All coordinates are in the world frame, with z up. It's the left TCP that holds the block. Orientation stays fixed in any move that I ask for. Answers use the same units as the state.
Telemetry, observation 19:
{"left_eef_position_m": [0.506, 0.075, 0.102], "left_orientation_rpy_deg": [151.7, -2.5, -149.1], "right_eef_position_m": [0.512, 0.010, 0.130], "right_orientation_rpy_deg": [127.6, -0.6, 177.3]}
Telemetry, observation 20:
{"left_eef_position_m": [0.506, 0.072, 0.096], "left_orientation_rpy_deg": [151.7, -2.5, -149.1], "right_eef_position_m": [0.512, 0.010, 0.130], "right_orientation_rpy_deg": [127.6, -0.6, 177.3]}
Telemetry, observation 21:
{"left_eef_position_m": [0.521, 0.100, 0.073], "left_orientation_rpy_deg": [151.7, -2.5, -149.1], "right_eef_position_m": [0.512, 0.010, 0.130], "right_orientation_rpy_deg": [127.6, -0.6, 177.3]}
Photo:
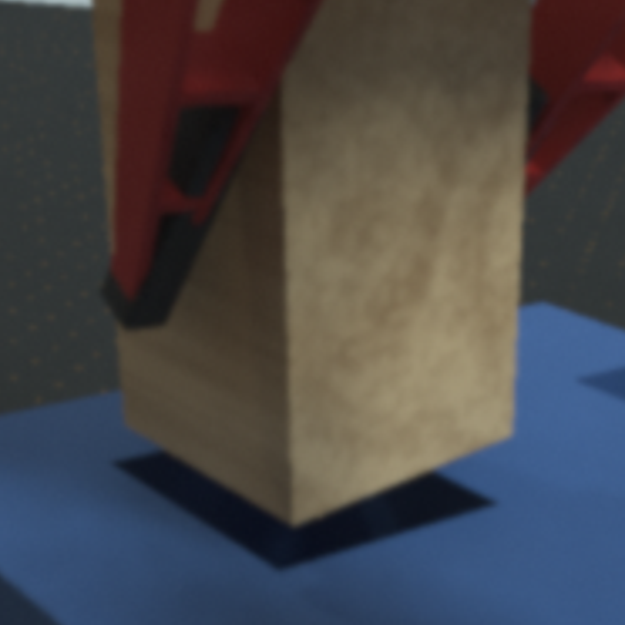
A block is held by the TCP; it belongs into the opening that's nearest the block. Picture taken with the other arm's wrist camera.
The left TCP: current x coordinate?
0.521
